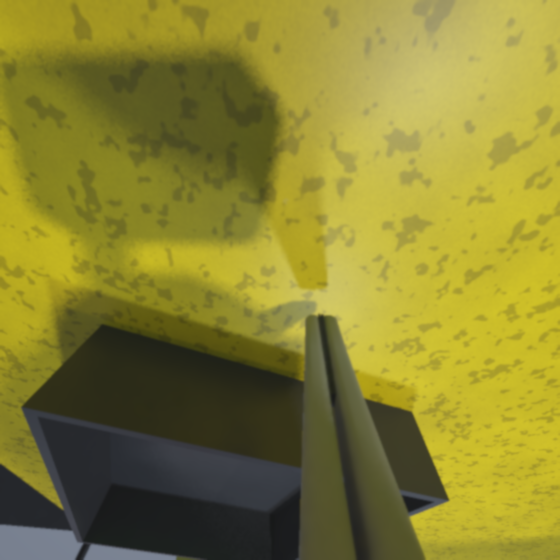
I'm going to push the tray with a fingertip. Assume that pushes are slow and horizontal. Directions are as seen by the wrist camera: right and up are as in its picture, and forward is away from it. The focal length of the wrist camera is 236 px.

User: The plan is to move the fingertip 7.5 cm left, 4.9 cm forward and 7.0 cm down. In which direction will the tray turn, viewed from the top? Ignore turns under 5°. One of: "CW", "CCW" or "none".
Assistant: CCW

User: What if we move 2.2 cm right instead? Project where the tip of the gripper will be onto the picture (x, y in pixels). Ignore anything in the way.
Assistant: [385, 319]
